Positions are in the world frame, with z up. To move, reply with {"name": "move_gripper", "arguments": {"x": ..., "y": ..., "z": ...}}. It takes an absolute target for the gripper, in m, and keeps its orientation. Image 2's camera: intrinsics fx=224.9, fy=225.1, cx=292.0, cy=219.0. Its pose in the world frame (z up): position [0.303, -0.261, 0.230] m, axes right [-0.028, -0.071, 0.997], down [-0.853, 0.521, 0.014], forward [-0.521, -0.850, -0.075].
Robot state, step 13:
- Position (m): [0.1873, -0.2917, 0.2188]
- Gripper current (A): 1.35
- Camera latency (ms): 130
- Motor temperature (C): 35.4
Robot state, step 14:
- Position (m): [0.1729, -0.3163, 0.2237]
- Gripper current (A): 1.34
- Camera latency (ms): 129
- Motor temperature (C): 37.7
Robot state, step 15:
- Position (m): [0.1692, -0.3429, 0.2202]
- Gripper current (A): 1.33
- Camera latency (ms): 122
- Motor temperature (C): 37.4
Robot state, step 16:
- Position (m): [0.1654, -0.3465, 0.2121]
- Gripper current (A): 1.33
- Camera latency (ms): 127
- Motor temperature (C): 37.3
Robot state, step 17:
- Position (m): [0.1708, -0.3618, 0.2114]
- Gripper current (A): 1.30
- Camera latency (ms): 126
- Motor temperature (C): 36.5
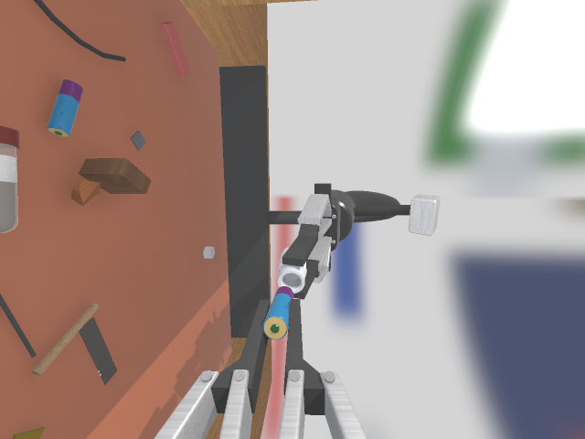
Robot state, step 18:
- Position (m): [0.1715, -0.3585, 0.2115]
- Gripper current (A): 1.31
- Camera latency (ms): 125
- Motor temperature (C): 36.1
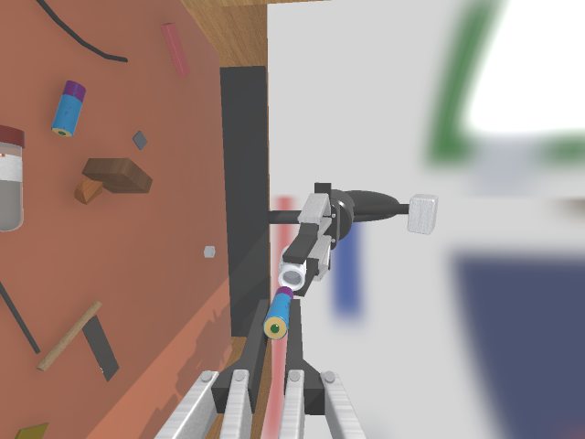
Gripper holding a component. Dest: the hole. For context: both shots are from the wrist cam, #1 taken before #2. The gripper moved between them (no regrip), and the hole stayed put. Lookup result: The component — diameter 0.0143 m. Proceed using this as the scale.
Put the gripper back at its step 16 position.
{"name": "move_gripper", "arguments": {"x": 0.1654, "y": -0.3465, "z": 0.2121}}
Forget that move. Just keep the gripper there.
{"name": "move_gripper", "arguments": {"x": 0.1715, "y": -0.3585, "z": 0.2115}}
